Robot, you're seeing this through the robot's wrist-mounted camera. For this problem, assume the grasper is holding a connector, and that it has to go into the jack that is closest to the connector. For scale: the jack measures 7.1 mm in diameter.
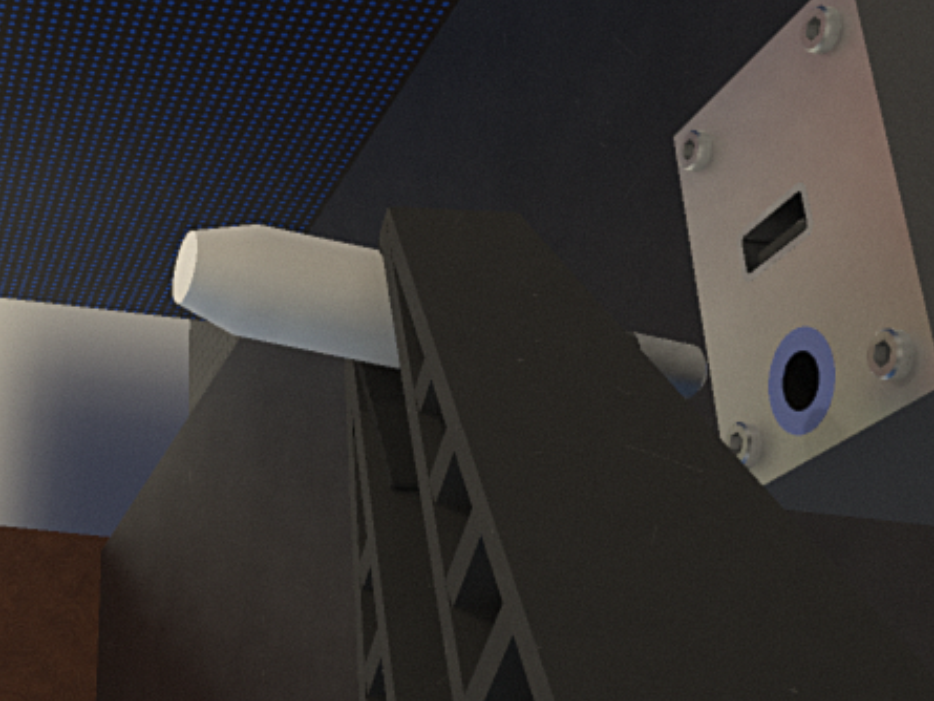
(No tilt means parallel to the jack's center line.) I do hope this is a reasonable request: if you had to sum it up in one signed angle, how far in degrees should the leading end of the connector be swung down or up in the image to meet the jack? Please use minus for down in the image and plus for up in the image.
+5°

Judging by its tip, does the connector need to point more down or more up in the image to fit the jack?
up

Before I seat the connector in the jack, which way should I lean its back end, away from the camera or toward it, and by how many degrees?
Away from the camera, by 3 degrees.

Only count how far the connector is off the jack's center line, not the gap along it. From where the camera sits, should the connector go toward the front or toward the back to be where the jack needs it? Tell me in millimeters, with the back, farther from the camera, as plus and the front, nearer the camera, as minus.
-1.5 mm

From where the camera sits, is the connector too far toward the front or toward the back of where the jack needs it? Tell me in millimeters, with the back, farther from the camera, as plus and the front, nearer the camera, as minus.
+1.5 mm

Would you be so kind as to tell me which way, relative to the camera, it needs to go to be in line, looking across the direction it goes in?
Toward the camera
